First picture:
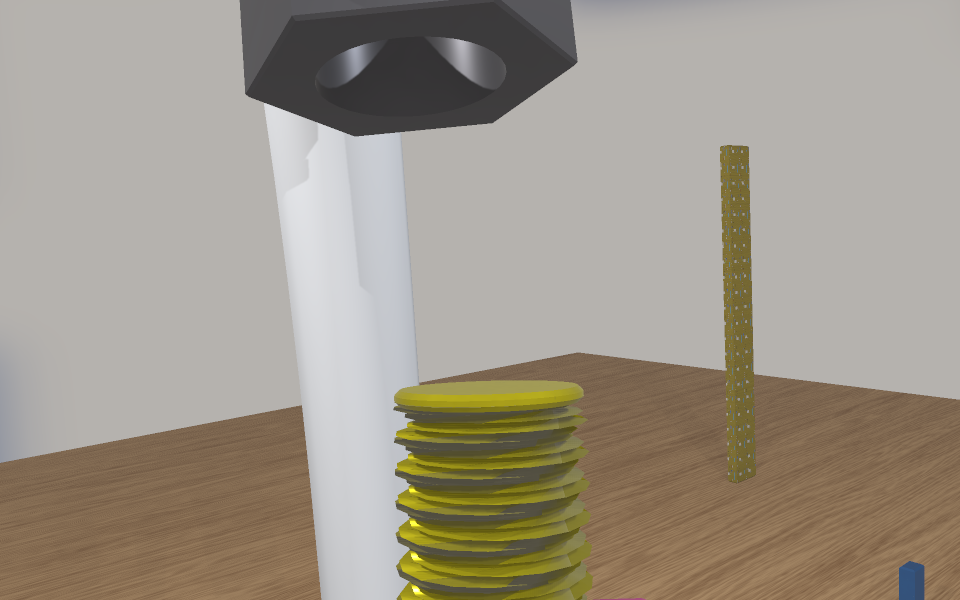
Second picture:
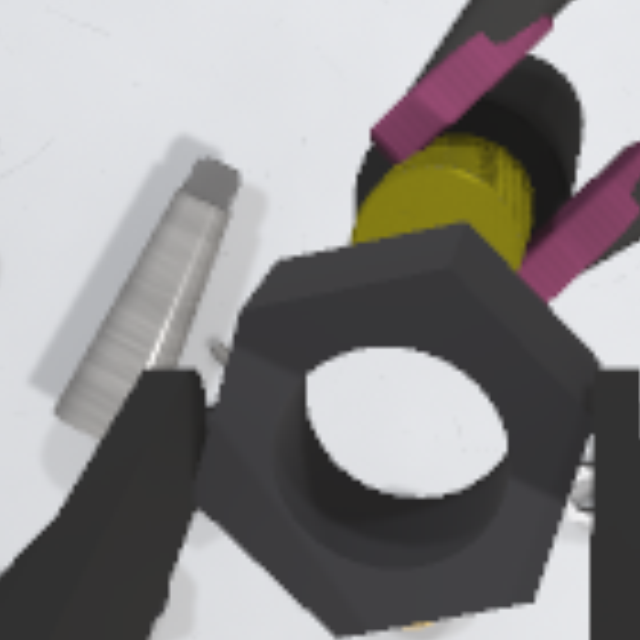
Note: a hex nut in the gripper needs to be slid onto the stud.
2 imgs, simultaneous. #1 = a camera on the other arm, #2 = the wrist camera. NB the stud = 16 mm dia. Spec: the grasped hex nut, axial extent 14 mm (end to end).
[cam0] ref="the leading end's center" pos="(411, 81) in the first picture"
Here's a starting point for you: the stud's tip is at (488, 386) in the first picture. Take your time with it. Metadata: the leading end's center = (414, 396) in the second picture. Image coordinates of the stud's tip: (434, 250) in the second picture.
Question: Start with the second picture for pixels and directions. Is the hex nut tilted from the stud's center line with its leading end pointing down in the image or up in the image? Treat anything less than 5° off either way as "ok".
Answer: Up
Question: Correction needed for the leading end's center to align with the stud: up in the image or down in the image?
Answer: Up
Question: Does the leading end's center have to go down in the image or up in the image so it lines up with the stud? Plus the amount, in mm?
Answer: Up, 7.4 mm
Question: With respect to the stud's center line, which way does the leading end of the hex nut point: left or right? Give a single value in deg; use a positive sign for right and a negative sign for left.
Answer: 1
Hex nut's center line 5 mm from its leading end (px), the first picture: (407, 28)
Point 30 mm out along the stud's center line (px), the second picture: (398, 309)
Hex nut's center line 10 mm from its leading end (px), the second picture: (397, 442)
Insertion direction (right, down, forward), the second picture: [0.00, -0.24, 0.97]
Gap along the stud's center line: 26.8 mm
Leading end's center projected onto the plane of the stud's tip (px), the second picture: (443, 331)
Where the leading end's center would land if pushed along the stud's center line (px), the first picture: (420, 385)
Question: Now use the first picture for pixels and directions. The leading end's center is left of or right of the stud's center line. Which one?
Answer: Left
